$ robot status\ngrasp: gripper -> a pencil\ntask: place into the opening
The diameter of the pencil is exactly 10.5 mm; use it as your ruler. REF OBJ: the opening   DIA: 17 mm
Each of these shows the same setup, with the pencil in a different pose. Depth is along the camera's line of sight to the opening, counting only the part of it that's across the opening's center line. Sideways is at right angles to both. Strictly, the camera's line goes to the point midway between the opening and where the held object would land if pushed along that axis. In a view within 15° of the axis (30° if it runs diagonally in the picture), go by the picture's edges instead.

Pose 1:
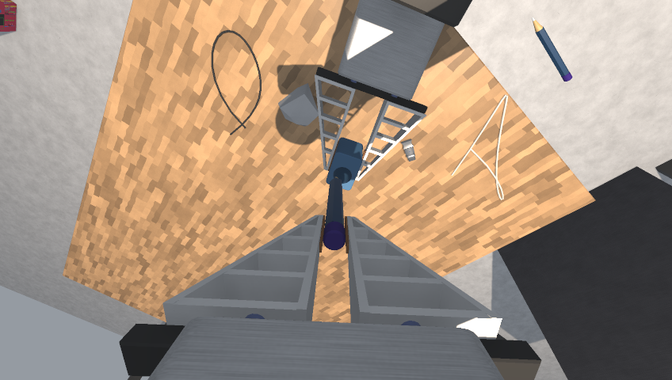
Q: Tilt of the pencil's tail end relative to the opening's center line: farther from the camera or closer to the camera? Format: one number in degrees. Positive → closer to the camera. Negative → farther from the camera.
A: 15

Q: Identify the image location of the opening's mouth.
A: x=342, y=175

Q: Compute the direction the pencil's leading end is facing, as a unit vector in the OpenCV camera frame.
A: [0.01, -0.31, 0.95]

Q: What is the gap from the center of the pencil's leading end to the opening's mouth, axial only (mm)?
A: 3.7 mm

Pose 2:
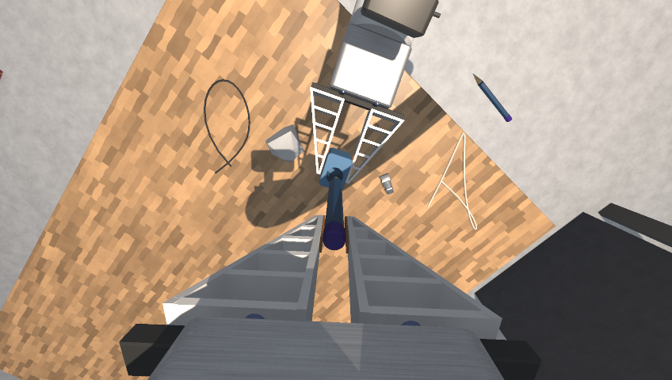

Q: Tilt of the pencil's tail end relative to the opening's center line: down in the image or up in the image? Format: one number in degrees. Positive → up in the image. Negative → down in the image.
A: 0

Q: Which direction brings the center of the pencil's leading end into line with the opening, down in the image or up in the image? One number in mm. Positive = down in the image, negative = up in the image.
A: 4.8

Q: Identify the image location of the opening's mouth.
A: x=334, y=175

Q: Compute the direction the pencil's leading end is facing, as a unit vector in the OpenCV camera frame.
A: [0.01, -0.31, 0.95]

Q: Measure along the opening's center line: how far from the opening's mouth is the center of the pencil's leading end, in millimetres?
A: Can't tell exactly when looking along the axis: probably 10 to 36 mm. A side view would settle it.

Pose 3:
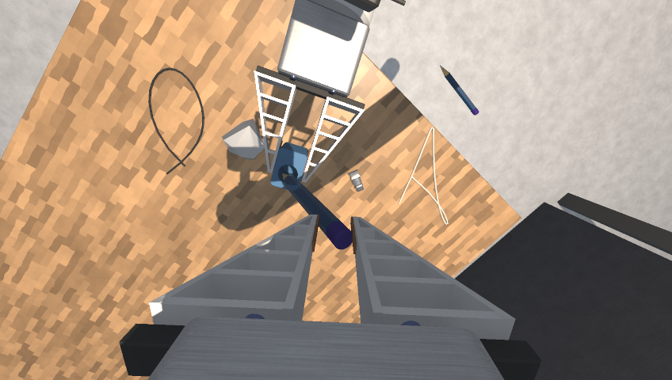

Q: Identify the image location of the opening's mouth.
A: x=287, y=174

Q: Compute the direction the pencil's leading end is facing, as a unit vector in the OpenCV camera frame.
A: [-0.43, -0.32, 0.84]

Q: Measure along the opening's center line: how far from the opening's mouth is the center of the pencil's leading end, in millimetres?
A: Can't tell exactly from this far: probably 0 to 13 mm. A closer look would help.

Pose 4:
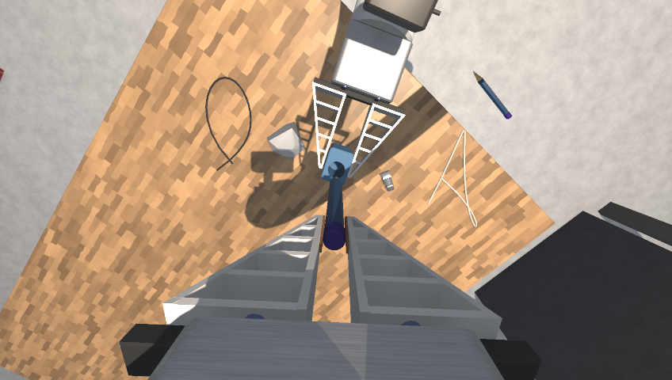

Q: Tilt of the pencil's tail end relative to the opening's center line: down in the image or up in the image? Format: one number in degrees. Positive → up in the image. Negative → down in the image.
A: 0

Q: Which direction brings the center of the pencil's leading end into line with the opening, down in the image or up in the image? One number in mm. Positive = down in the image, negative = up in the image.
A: 0.0

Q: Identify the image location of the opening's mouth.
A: x=336, y=169

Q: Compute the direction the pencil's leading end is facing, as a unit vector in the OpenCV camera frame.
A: [0.01, -0.31, 0.95]

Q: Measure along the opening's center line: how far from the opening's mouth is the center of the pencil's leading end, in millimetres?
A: Can't tell exactly when looking along the axis: probably 14 to 41 mm. A side view would settle it.

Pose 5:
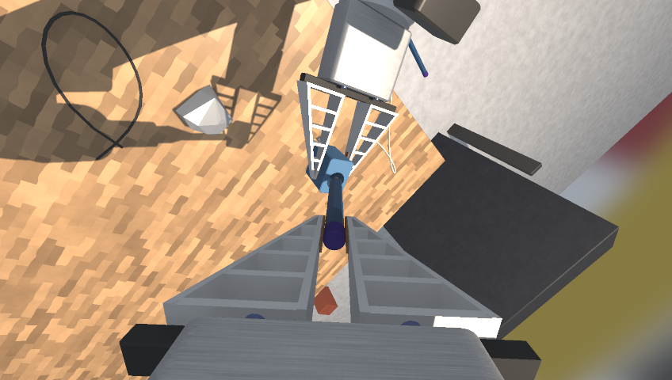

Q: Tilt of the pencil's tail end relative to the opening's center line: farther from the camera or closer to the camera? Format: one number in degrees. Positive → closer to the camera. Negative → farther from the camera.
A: 29

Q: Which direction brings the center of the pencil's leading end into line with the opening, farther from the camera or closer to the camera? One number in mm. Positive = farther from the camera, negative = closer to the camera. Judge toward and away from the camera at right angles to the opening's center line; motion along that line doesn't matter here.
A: 3.4

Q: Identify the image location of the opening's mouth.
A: x=335, y=180

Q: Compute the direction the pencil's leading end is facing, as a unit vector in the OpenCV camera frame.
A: [0.01, -0.31, 0.95]

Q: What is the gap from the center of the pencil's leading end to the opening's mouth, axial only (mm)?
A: 0.4 mm

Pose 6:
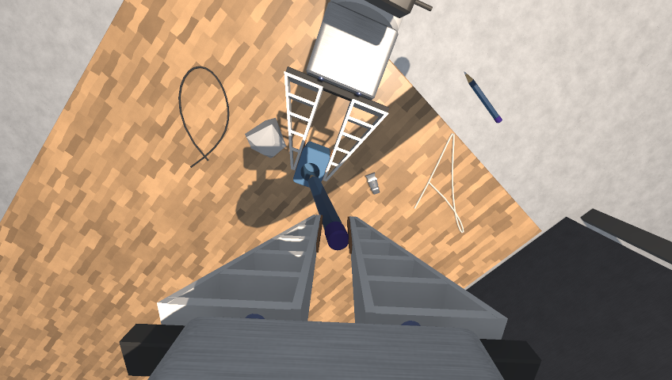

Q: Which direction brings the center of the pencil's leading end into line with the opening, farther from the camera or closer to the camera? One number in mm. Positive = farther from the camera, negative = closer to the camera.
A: -2.1

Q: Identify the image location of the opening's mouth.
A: x=310, y=172

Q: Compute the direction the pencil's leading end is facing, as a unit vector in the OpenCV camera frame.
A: [-0.20, -0.32, 0.93]

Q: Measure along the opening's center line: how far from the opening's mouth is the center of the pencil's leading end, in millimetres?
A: Can't tell exactly when looking along the axis: probably 0 to 13 mm. A side view would settle it.
